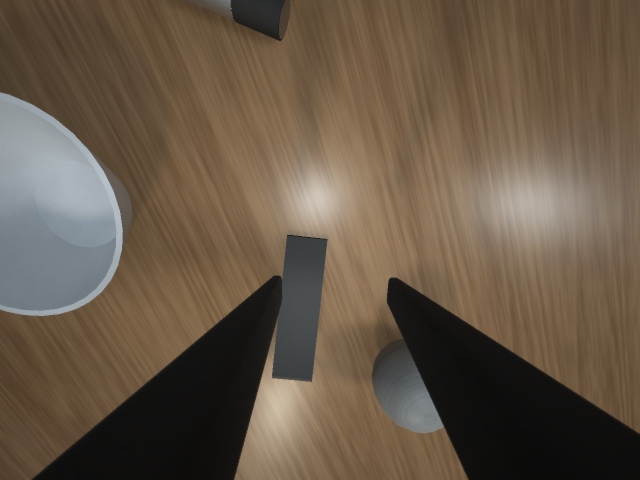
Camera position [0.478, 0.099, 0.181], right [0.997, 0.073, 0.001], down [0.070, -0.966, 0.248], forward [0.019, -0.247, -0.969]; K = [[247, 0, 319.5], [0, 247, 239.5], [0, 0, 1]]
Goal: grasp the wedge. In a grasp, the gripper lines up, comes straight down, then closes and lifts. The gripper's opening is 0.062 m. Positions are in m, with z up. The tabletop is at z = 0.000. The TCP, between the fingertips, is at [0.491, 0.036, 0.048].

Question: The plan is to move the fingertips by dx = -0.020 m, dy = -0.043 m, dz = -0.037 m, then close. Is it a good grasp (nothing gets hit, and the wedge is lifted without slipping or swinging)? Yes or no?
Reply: Yes

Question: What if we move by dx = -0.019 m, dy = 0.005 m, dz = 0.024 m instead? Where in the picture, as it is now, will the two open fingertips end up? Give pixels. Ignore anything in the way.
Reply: [236, 297] and [363, 299]

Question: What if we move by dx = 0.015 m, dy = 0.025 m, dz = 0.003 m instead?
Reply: [310, 251] and [422, 253]
